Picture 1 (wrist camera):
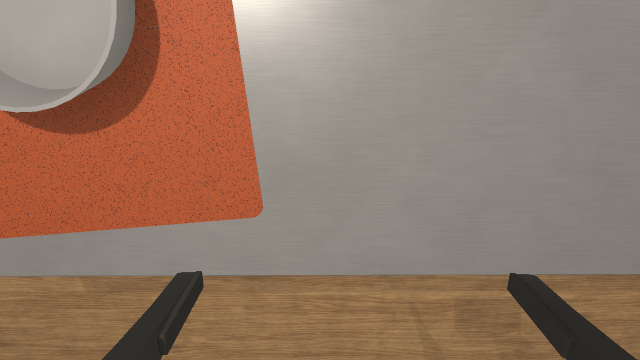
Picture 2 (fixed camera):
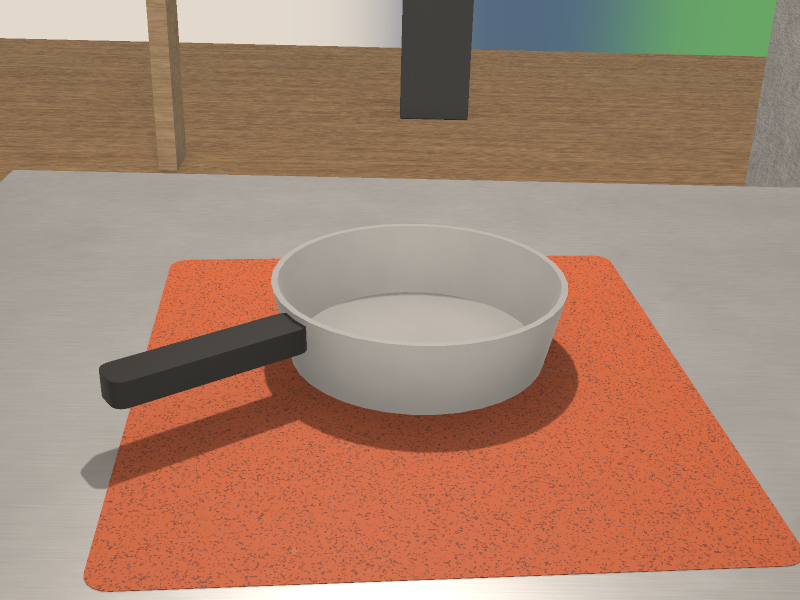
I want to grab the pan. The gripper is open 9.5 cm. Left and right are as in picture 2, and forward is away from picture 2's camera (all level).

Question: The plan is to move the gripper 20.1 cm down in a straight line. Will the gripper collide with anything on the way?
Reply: No
